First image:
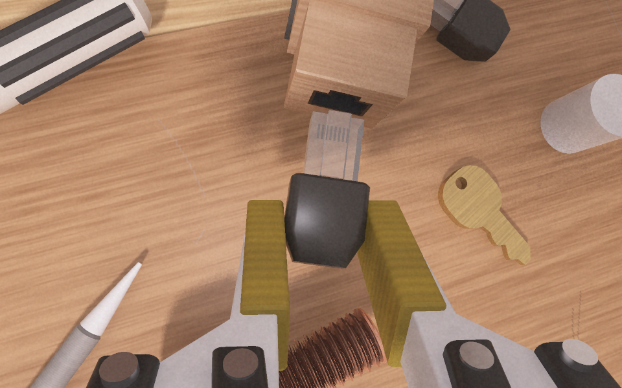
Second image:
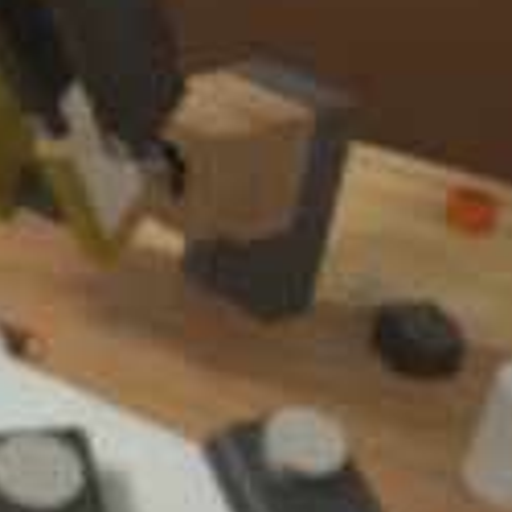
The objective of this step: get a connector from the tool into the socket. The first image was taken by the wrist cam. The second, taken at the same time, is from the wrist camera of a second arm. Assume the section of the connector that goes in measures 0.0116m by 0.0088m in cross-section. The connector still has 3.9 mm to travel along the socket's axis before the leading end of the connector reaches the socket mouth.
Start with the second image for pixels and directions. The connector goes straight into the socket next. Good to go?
No. Swing the connector's rear end 3° away from the viewer, pivoting on its tip. Turn it 4° clockwise, as seen from its rear end. Then push it straight in.
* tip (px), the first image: (336, 119)
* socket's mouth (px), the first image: (339, 103)
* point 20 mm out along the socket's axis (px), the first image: (324, 187)
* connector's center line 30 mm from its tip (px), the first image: (320, 250)
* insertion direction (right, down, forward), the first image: [0.18, -0.97, 0.17]
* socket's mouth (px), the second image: (162, 170)
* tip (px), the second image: (150, 172)
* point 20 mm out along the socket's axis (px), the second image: (94, 184)
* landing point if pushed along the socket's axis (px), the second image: (162, 169)
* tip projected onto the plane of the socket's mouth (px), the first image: (339, 103)
